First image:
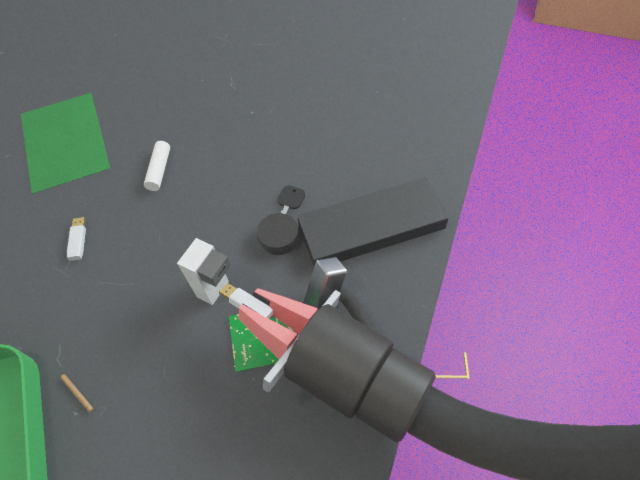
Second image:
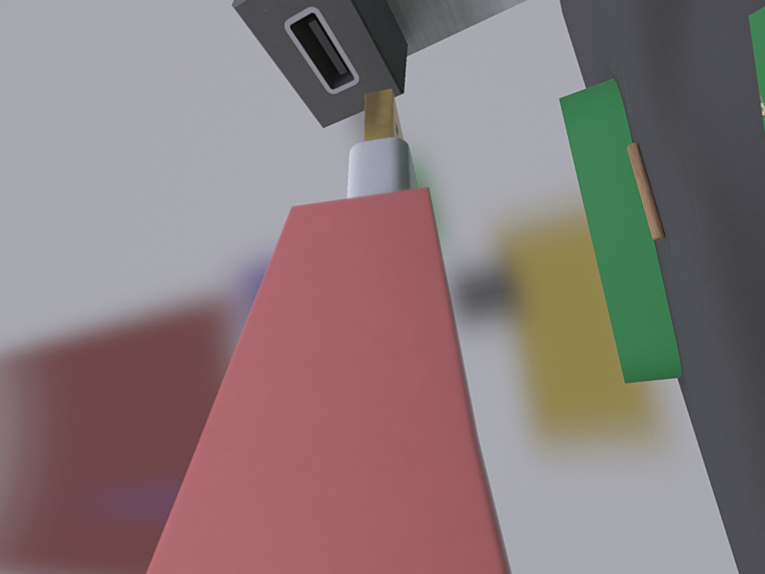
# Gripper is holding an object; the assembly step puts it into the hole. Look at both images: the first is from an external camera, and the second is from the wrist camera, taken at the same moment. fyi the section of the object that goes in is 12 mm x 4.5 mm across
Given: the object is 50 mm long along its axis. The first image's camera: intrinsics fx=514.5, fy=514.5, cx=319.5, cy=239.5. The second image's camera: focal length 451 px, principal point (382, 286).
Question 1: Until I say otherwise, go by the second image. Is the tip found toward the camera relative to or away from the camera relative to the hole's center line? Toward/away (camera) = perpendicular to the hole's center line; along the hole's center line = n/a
Away

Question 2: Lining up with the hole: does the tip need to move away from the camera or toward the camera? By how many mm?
Toward, 4.5 mm

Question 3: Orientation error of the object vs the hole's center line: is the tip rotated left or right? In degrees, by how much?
Left, 5°

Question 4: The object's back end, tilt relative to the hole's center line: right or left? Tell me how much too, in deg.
Right, 5°

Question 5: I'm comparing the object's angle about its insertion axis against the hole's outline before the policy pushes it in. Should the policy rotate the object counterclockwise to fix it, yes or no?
Yes.

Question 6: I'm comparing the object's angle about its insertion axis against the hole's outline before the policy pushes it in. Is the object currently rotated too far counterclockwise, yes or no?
No.

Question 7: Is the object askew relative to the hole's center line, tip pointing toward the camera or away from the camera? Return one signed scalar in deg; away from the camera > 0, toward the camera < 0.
-2

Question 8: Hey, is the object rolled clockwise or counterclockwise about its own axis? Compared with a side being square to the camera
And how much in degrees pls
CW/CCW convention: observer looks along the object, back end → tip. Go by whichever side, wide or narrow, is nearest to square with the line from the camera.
Counterclockwise, 11°
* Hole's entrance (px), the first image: (221, 271)
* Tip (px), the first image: (223, 288)
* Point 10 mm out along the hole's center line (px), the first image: (231, 276)
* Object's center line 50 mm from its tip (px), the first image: (268, 316)
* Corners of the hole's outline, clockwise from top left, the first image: (225, 264), (226, 267), (218, 278), (217, 276)
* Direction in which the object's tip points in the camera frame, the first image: [-0.84, -0.46, 0.28]
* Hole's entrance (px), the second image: (323, 53)
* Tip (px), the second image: (386, 120)
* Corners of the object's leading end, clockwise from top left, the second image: (364, 92), (392, 87), (405, 145), (380, 149)
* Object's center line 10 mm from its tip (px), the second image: (386, 163)
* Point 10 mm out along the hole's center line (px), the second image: (314, 89)
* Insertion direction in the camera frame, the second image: [0.07, -0.84, 0.54]
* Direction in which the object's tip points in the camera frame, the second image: [0.00, -0.87, 0.50]
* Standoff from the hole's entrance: 7.4 mm
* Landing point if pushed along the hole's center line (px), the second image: (388, 94)
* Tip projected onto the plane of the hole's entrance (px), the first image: (216, 285)

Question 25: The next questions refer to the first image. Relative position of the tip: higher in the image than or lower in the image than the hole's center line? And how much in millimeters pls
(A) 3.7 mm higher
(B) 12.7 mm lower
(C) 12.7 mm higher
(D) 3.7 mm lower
B
